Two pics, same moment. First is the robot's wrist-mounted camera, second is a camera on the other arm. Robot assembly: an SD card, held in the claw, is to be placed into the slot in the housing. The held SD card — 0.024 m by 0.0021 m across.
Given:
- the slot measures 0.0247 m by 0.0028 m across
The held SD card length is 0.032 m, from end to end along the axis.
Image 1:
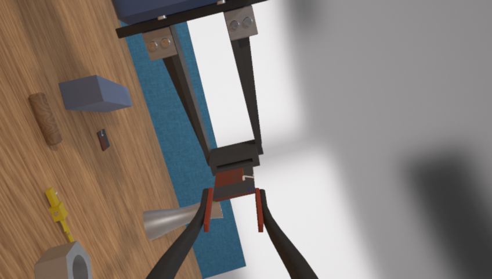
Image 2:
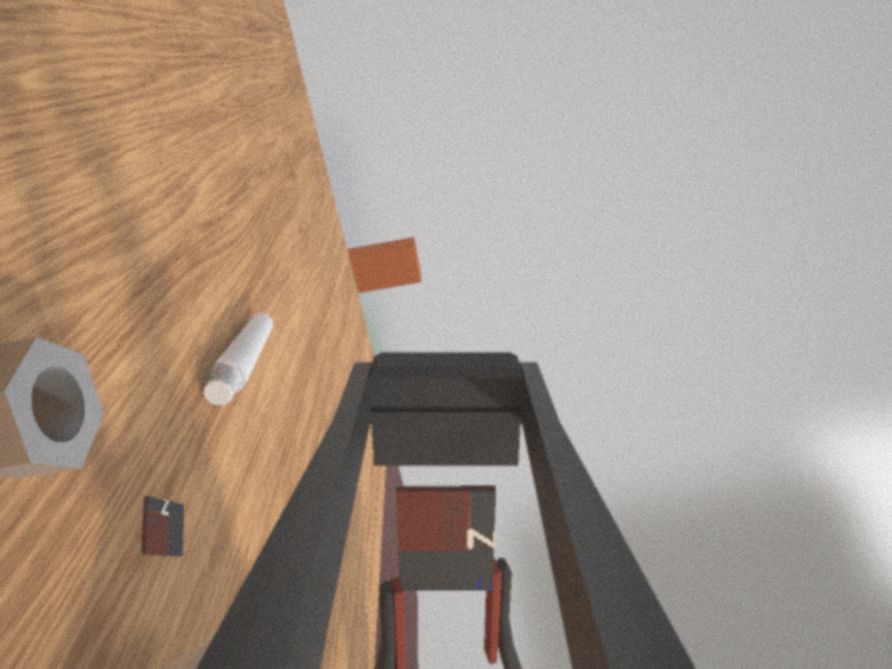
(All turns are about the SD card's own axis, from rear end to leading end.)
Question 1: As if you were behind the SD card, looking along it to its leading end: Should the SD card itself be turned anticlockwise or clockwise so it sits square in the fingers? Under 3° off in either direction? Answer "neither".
clockwise

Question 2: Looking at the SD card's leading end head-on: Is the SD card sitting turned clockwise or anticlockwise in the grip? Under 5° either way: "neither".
clockwise

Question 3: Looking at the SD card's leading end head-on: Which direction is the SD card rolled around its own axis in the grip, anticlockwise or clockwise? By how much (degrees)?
15° clockwise
